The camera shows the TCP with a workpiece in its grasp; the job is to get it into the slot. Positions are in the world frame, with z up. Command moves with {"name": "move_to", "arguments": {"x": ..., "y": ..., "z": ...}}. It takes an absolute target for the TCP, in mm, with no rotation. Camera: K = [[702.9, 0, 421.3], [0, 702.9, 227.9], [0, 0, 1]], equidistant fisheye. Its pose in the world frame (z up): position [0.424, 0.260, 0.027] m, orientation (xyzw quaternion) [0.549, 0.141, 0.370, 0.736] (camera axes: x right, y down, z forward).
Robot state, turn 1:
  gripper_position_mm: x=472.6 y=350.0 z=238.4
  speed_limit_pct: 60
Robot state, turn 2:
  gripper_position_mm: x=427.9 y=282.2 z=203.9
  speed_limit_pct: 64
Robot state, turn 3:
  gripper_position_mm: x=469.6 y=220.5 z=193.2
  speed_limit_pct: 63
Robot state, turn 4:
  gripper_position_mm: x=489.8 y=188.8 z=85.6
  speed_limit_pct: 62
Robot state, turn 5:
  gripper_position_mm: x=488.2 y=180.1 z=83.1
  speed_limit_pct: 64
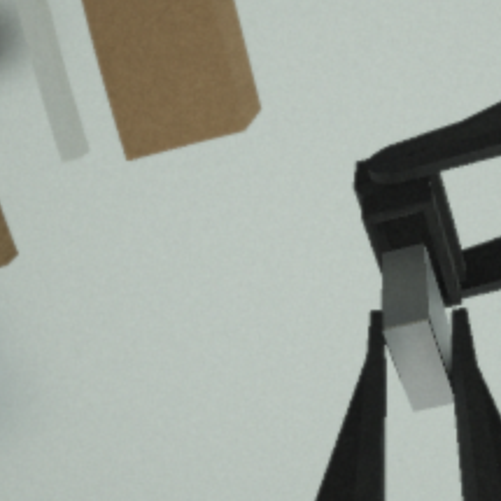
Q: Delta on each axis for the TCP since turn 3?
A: x=18.6 y=-40.4 z=-110.1
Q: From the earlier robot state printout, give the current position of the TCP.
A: x=488.2 y=180.1 z=83.1
